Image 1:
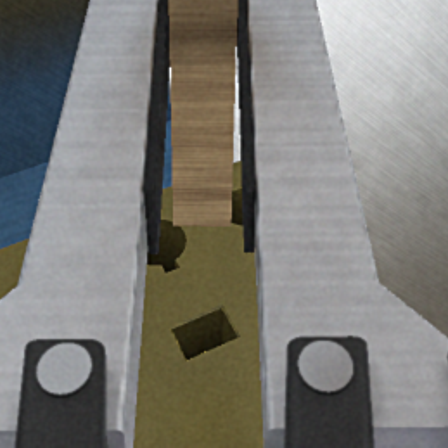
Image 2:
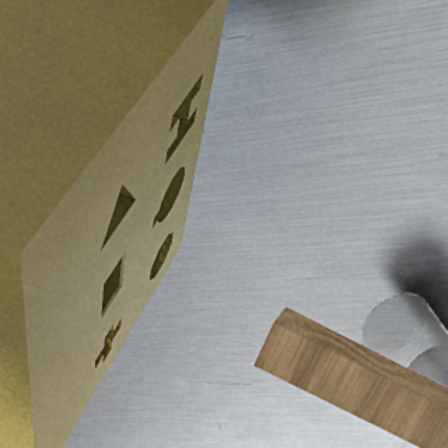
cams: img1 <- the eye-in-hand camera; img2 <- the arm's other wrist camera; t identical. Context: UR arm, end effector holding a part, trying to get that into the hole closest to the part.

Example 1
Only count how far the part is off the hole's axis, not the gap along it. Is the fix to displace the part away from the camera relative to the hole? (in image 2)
No
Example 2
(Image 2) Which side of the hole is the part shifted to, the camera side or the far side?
The far side, 2.7 mm.
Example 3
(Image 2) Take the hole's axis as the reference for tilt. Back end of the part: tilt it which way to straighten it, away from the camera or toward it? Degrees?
Away from the camera, 5°
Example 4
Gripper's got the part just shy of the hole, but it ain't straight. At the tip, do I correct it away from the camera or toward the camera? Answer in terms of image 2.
Toward
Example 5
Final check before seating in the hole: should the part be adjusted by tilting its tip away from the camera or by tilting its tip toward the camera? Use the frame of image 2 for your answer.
It should be adjusted by tilting its tip 5° toward the camera.
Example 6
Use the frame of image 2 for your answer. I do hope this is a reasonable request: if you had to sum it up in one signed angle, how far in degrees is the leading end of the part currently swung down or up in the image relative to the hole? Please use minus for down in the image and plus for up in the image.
+5°
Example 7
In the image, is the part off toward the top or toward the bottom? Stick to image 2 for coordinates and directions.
Top
